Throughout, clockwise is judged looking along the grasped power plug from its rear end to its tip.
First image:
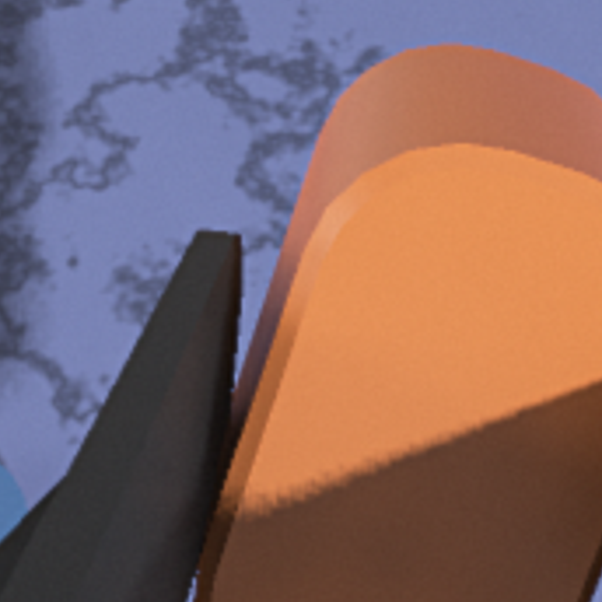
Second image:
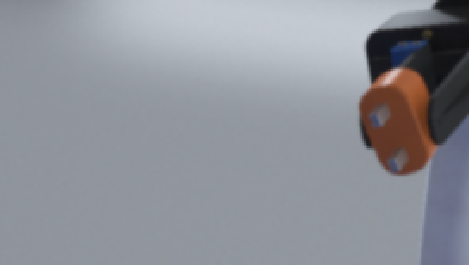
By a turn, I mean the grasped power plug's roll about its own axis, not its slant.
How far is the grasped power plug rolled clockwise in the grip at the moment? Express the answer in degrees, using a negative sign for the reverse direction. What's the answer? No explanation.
12
